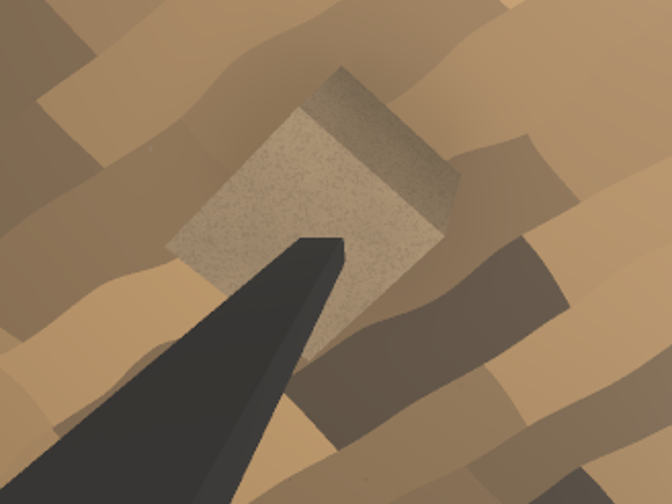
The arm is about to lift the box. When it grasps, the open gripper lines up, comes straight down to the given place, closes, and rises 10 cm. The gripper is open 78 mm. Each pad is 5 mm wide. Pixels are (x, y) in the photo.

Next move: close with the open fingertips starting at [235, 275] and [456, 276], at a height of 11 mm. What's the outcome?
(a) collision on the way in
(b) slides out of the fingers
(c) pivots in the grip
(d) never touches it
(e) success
b
